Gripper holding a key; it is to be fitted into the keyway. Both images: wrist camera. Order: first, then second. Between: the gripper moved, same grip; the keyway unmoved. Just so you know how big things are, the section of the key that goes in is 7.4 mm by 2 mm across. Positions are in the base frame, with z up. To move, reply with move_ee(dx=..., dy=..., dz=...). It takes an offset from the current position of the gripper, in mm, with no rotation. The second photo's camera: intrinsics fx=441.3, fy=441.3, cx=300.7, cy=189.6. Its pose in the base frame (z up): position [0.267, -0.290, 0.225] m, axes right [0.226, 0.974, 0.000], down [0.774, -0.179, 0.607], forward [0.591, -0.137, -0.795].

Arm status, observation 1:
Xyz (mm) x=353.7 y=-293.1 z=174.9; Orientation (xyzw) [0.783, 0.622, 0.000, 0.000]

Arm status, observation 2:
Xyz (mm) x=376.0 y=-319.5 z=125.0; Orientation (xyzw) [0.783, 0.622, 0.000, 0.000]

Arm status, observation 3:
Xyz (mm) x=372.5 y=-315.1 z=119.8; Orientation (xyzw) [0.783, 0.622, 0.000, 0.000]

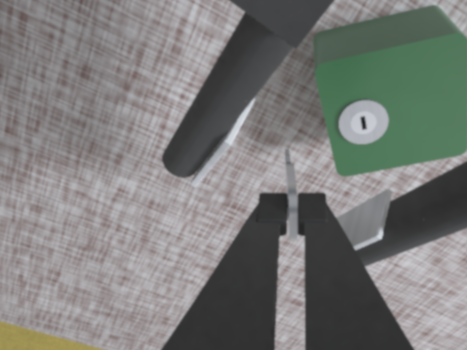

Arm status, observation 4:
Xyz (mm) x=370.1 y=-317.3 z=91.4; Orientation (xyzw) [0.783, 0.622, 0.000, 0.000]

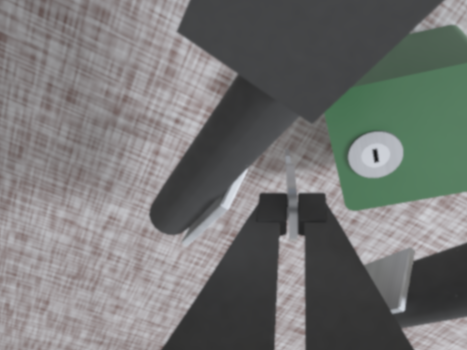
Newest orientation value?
[0.783, 0.622, 0.000, 0.000]
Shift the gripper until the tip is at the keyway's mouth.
move_ee(dx=14.7, dy=39.5, dz=-4.5)
